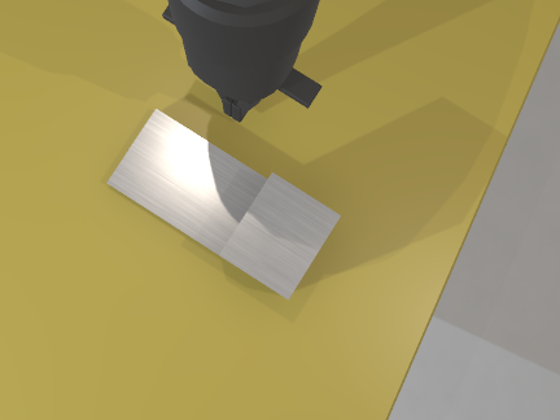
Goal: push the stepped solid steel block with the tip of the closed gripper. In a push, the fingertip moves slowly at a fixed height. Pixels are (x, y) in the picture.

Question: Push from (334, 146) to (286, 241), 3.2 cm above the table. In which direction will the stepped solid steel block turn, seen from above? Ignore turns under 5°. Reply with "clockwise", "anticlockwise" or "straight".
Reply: clockwise
